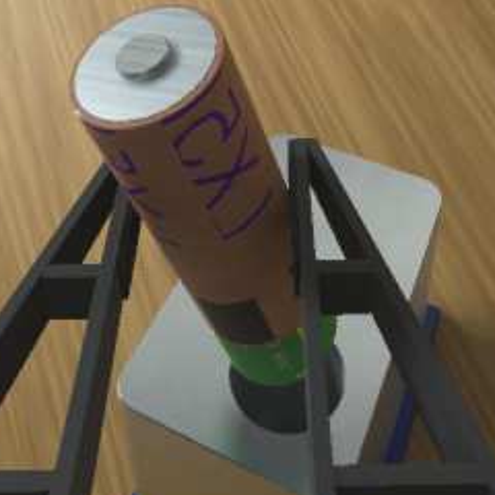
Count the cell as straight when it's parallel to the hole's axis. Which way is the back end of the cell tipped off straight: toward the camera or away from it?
The back end is tipped toward the camera.

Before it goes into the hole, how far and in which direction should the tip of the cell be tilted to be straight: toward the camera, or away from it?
8° toward the camera

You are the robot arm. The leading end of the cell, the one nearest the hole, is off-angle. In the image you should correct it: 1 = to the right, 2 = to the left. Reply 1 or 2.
2

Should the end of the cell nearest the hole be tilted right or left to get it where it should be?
left

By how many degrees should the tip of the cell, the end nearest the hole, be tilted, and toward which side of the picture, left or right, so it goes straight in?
14° to the left

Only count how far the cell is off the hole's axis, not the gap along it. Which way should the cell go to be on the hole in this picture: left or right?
right

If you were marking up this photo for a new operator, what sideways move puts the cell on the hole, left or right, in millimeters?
Right, 1 mm

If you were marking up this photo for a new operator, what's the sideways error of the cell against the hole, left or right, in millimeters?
Left, 1 mm

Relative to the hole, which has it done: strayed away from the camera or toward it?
toward
